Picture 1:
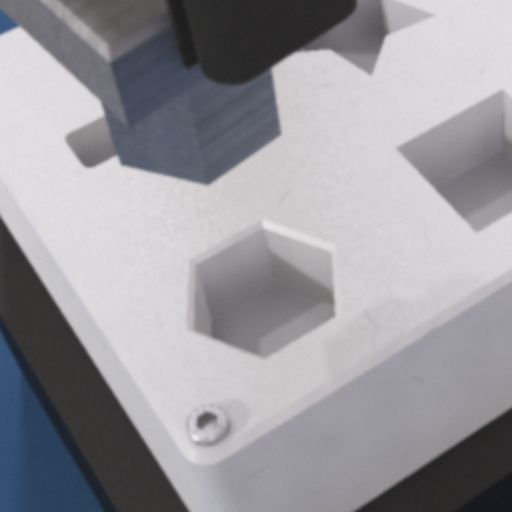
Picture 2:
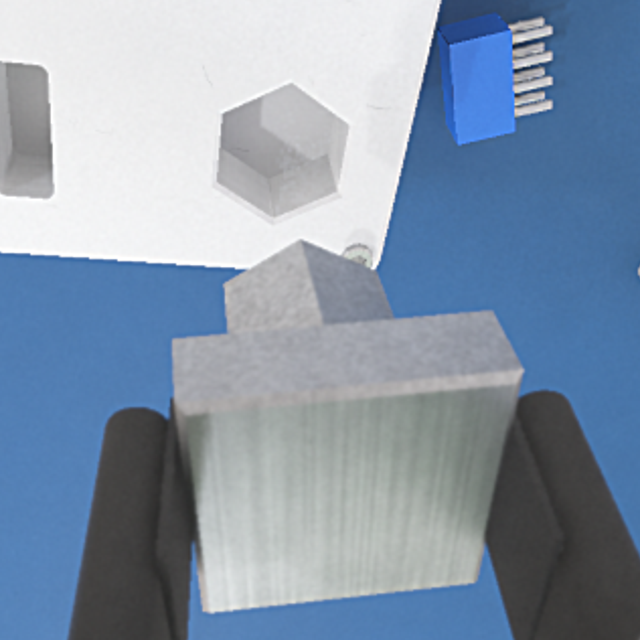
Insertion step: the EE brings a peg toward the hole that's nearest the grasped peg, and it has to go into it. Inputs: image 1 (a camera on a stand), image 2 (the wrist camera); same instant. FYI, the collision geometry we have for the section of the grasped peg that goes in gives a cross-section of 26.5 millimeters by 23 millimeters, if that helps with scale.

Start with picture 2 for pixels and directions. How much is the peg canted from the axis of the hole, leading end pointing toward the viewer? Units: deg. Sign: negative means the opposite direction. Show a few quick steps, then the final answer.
Leading end at (300, 311)
30 mm back along its center line: (332, 447)
If it were straight, that would be at (320, 446)
The difference has a component of 2.2 px away from the viewer
At about 5.54 px/mm, that's 2.2 / 5.54 = 0.4 mm
Its tail end leans asin(0.4 / 30) = 1° that way, so its leading end points toward the viewer
So: 1
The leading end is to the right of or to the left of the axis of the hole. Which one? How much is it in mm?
1.0 mm left
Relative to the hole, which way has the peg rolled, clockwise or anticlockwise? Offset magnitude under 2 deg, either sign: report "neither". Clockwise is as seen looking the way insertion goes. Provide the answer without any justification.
Anticlockwise
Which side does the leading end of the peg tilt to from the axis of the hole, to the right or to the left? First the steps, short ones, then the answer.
Leading end at (300, 311)
30 mm back along its center line: (332, 447)
If it were straight, that would be at (320, 446)
The difference has a component of 11.7 px to the right
At about 7.83 px/mm, that's 11.7 / 7.83 = 1.5 mm
Its tail end leans asin(1.5 / 30) = 3° that way, so its leading end points to the left
So: Left
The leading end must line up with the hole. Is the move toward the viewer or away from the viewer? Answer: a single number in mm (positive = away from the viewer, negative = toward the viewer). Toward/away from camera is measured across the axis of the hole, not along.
-4.1
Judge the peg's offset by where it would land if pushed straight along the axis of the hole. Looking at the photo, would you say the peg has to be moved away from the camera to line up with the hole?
No
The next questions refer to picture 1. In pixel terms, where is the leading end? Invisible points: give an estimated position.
(196, 118)
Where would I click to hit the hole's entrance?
(263, 287)
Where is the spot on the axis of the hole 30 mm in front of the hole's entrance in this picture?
(237, 174)
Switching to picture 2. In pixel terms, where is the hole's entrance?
(282, 156)
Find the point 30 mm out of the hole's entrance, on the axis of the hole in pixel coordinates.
(295, 235)
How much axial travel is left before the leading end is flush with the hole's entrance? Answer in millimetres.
45.7 mm
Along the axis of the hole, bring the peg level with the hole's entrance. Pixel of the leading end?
(279, 176)
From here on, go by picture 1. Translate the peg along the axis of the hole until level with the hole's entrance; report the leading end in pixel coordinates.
(242, 299)
